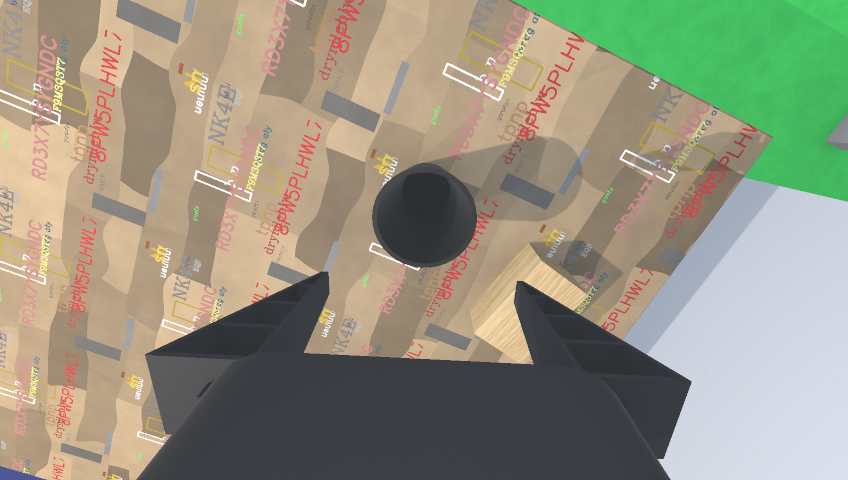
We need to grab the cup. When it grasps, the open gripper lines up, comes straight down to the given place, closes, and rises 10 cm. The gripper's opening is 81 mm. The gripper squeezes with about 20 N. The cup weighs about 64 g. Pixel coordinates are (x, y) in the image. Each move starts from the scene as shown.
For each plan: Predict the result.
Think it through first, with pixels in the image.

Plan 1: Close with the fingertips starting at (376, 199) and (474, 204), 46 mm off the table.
Way in: clear.
The fingers overlap it by 50 mm from their tips.
Width at the pads: 72 mm
Once gripped, the pads press on it head-on.
Weight: about 64 g
Center of mass: (425, 202), 1 mm horizontally from the middle of where it's gripped
The pads can hold that.
Answer: It's held firmly, and lifts cleanly.

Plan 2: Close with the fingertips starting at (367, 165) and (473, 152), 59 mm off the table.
Way in: clear.
The fingers overlap it by 37 mm from their tips.
They meet a corner or a slope.
That's too steep for friction to hold.
Answer: It slips out as the fingers close.

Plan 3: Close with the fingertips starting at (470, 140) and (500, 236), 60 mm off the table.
Way in: clear.
Between the pads: nothing. They close 7 mm to the side of it.
Answer: The fingers miss it, and close on air.

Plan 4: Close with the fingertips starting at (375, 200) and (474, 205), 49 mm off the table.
Way in: clear.
The fingers overlap it by 47 mm from their tips.
Width at the pads: 72 mm
Once gripped, the pads press on it head-on.
Weight: about 64 g
Center of mass: (425, 202), 1 mm horizontally from the middle of where it's gripped
The pads can hold that.
Answer: It's held firmly, and lifts cleanly.

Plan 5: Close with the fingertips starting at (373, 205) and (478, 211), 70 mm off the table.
Way in: clear.
The fingers overlap it by 26 mm from their tips.
Width at the pads: 72 mm
Once gripped, the pads press on it head-on.
Weight: about 64 g
Center of mass: (425, 202), 4 mm horizontally from the middle of where it's gripped
The pads can hold that.
Answer: It's held firmly, and lifts cleanly.
